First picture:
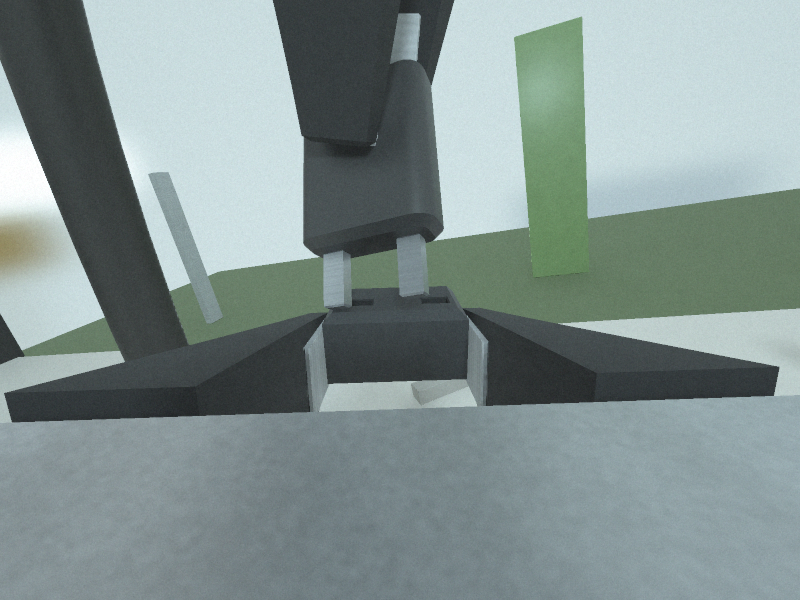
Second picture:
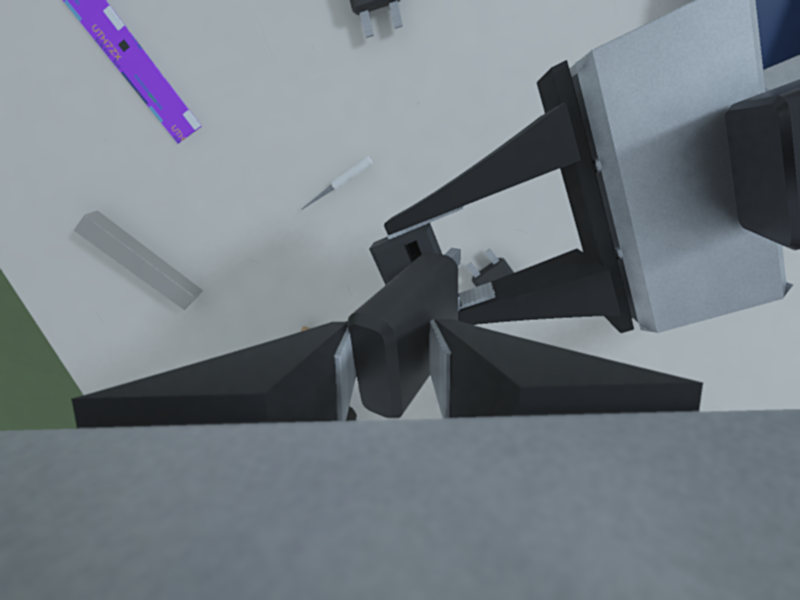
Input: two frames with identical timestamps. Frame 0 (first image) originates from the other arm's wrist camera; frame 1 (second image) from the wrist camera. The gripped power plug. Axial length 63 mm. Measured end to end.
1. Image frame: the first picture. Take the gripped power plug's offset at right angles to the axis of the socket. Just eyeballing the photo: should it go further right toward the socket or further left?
It should go further right.
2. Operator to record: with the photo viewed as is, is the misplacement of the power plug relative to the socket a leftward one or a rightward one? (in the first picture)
Leftward
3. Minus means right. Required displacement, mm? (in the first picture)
-6 mm
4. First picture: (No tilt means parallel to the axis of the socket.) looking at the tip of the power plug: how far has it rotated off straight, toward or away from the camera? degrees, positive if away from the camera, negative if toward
-30°
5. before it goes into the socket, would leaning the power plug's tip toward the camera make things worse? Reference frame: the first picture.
yes
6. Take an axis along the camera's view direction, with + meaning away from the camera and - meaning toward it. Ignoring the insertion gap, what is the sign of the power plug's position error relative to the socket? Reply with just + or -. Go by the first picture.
-
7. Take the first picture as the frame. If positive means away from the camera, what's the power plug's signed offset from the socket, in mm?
-12 mm
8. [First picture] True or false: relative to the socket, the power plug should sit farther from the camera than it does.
True
